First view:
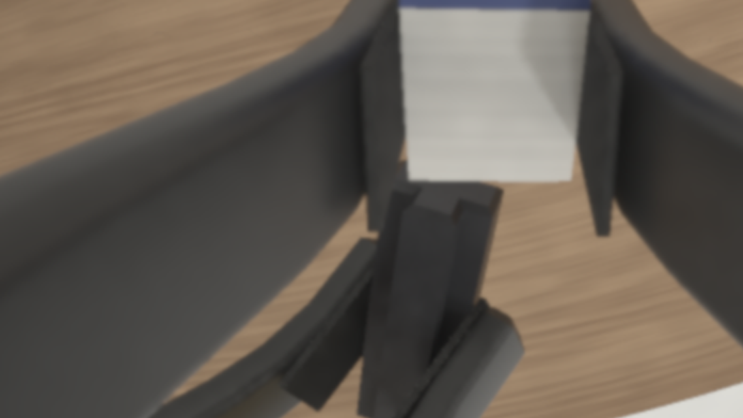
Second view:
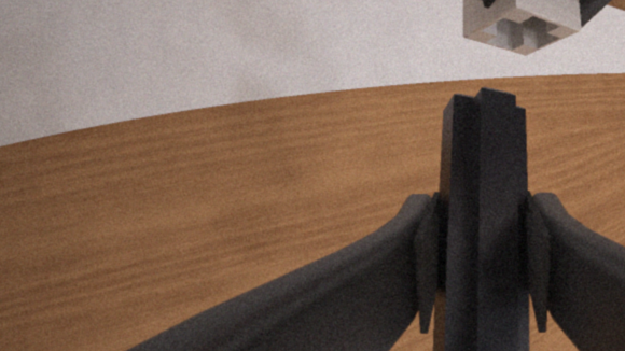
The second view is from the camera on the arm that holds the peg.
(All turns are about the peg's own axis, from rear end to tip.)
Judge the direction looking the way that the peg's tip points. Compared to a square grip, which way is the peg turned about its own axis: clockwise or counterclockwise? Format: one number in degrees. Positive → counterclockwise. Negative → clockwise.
-21
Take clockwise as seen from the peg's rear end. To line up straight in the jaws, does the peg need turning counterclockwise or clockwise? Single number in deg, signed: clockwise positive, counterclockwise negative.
-21
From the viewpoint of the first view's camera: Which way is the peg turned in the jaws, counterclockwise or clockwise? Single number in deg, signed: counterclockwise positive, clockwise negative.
+21
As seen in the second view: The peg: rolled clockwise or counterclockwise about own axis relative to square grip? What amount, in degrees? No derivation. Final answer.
21 deg clockwise
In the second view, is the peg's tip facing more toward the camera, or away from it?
away
